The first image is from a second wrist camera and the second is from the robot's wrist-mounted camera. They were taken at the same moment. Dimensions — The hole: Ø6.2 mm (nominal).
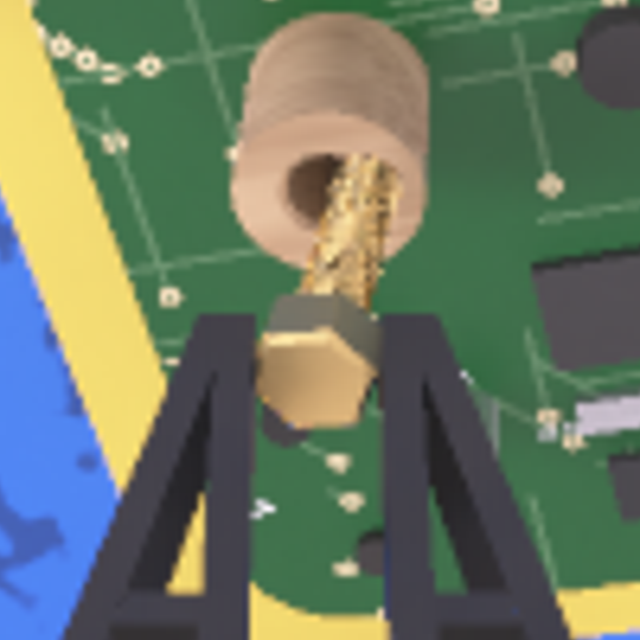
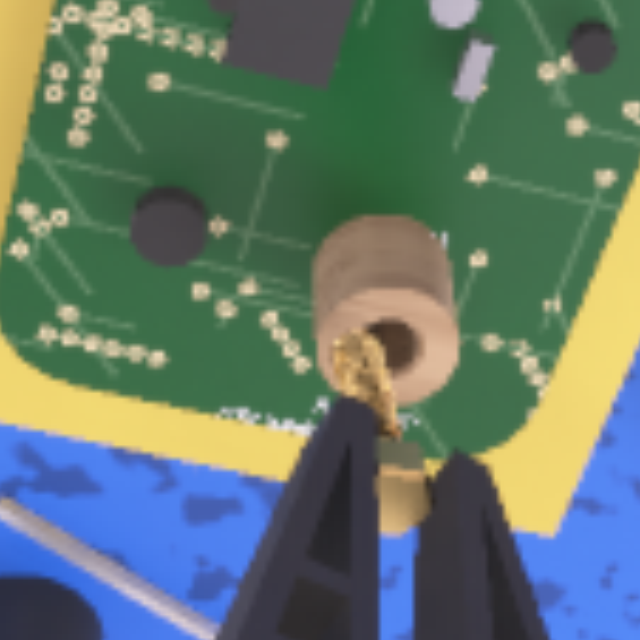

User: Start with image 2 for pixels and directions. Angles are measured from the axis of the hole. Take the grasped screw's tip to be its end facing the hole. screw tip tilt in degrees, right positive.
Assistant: -5

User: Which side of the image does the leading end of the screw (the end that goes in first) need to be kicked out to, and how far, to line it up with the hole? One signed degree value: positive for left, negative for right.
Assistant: -5°

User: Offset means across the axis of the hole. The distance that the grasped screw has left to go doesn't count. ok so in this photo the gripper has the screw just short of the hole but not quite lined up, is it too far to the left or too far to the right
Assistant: too far to the left

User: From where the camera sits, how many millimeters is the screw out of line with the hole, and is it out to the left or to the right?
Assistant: 3.2 mm, to the left

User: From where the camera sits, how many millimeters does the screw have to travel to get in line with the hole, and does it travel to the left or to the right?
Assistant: 3.2 mm, to the right

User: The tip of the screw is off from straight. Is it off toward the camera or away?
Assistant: toward
